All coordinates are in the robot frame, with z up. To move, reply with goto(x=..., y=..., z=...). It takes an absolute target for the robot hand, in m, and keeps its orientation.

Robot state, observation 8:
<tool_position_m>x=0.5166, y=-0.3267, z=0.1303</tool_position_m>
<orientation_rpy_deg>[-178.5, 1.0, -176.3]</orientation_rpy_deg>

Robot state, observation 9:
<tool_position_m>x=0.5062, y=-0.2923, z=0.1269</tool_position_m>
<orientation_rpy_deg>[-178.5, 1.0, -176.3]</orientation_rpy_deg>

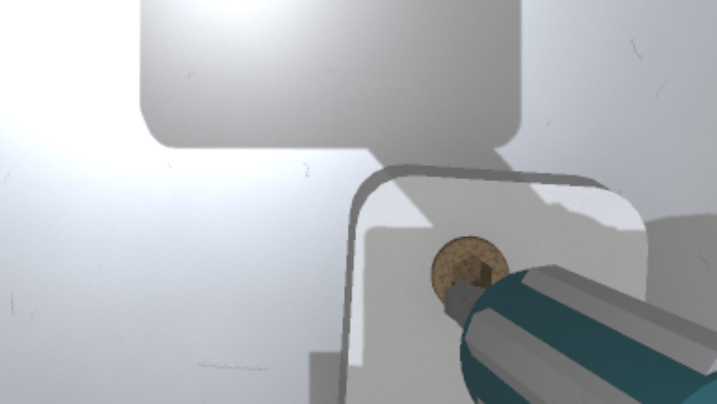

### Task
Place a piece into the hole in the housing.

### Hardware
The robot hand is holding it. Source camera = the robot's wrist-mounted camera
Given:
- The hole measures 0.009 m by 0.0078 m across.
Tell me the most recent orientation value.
[-178.5, 1.0, -176.3]
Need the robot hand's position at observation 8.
x=0.5166, y=-0.3267, z=0.1303
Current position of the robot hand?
x=0.5062, y=-0.2923, z=0.1269
